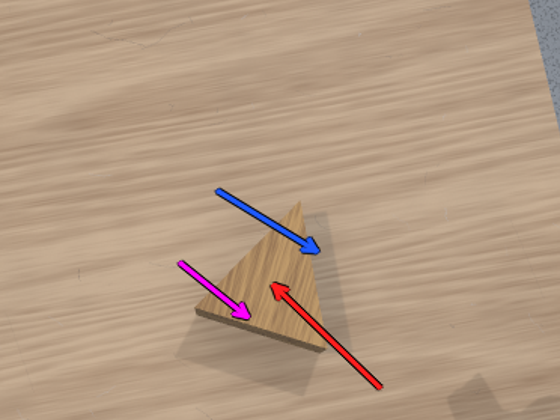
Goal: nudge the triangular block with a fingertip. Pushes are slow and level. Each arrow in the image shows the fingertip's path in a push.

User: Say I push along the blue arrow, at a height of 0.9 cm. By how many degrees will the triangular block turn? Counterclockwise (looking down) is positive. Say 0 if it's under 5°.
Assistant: -40
